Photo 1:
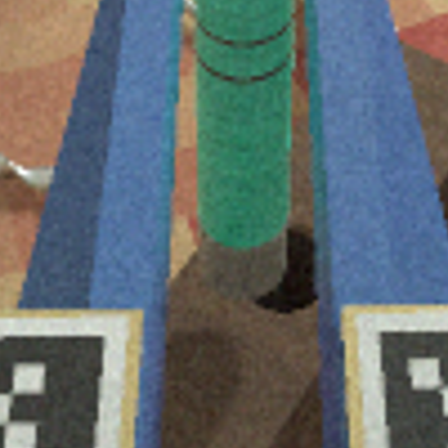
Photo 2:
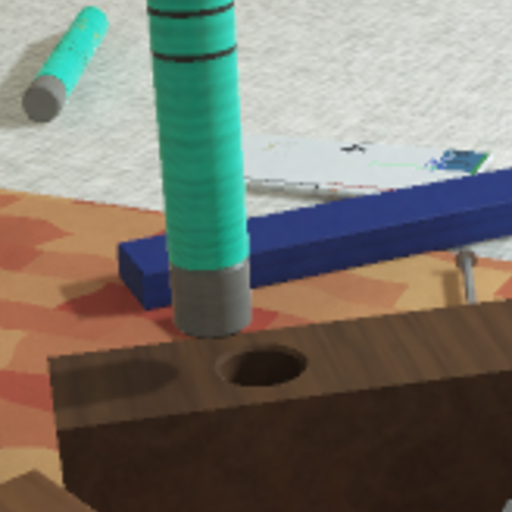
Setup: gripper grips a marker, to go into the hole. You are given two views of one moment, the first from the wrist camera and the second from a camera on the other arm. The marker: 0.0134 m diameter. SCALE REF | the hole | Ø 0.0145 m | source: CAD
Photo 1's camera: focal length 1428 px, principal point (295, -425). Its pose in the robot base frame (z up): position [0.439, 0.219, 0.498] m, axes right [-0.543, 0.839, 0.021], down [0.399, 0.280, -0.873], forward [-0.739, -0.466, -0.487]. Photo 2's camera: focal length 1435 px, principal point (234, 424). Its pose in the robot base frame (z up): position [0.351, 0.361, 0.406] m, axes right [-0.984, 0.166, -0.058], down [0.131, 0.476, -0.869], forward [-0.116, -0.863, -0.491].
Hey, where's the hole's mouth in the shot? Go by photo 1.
(284, 266)
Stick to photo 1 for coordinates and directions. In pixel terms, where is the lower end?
(242, 263)
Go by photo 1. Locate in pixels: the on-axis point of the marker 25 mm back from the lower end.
(243, 152)
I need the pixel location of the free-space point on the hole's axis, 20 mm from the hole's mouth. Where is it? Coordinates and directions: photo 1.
(286, 182)
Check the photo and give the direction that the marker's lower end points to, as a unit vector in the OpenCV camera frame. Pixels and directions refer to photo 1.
[-0.02, 0.87, 0.49]
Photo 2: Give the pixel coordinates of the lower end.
(213, 324)
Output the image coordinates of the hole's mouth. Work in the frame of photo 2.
(260, 364)
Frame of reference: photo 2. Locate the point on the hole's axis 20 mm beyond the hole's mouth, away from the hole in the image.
(254, 256)
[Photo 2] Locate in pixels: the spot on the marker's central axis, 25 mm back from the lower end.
(203, 185)
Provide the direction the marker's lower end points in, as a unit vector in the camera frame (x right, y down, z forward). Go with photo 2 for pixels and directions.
[0.06, 0.87, 0.49]
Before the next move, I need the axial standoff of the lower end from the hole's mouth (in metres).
0.0072
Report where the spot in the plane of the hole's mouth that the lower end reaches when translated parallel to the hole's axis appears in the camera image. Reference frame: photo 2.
(216, 362)
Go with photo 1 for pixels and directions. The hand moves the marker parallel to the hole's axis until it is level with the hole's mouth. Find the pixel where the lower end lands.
(242, 293)
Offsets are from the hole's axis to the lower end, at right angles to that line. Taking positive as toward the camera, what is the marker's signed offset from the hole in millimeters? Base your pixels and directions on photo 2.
-1.8 mm
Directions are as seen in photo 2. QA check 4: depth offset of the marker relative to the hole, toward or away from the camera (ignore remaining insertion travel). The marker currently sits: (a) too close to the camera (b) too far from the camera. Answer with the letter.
b
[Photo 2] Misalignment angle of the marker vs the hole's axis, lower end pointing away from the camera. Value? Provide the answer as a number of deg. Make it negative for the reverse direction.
0
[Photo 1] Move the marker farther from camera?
Yes
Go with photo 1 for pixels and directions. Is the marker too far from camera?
No
